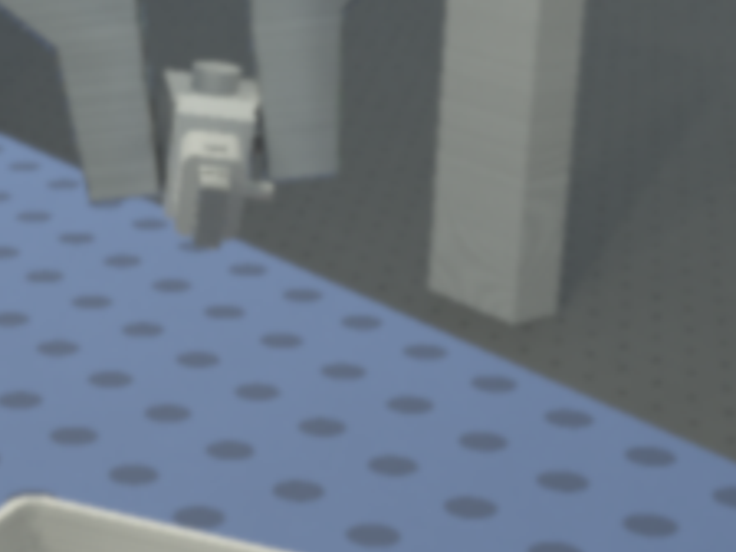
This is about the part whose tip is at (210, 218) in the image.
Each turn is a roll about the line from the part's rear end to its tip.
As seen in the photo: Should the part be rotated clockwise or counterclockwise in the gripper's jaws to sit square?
Counterclockwise
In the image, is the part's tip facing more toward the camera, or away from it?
Toward
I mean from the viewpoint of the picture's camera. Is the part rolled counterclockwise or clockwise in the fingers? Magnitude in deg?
14° clockwise
